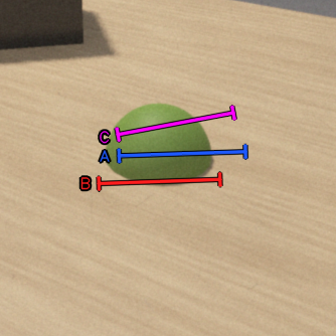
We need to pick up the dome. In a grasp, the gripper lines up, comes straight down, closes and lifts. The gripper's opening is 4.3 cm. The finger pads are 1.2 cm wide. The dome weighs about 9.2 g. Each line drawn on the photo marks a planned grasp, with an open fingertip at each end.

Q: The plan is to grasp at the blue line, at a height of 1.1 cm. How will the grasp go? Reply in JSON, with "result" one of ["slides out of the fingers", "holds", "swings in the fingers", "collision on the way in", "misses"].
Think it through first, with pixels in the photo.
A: Open fingertips: [119, 155] and [245, 151]
Way in: clear.
The fingers overlap it by 0.5 cm from their tips.
They meet a corner or a slope.
That's too steep for friction to hold.
Answer: {"result": "slides out of the fingers"}
